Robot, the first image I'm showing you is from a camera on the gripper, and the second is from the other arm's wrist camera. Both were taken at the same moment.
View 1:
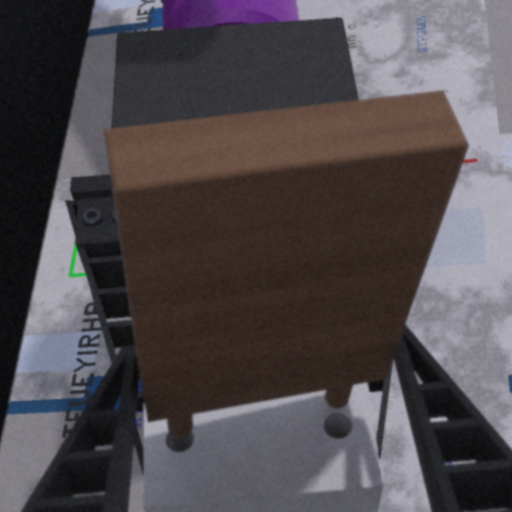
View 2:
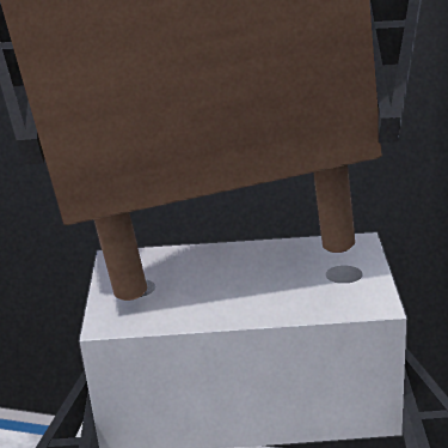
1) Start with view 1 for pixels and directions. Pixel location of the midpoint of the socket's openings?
(259,432)
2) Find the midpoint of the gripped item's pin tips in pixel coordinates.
(259,412)
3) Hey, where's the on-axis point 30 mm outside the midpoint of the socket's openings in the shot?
(251,364)
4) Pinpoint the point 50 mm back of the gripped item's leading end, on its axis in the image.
(274,278)
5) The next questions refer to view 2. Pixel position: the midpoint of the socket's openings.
(240,281)
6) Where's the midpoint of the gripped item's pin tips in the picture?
(236,270)
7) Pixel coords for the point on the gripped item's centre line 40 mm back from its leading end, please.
(190,13)
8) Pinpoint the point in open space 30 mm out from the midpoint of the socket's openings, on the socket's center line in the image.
(228,102)
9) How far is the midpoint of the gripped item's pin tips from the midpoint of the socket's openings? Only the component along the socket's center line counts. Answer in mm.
3.7 mm
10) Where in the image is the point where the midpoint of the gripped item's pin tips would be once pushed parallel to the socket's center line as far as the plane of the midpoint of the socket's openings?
(238,290)
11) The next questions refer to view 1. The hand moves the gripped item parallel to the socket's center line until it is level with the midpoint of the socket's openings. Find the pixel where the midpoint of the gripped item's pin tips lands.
(260,420)
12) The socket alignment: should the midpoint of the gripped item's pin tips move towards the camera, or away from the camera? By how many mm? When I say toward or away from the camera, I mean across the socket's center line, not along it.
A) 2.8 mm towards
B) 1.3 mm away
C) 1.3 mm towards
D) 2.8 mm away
A
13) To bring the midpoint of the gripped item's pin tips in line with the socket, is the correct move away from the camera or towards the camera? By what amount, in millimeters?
towards, 2.8 mm
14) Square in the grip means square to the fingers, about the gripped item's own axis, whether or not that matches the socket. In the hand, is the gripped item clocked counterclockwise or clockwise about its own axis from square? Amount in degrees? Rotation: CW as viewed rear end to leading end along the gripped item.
counterclockwise, 9°
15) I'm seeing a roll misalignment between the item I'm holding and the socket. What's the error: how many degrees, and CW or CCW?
9° CCW
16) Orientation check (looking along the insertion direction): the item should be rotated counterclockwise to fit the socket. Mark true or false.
False
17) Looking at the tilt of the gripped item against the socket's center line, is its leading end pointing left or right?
left
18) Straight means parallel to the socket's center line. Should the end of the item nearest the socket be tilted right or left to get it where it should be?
right
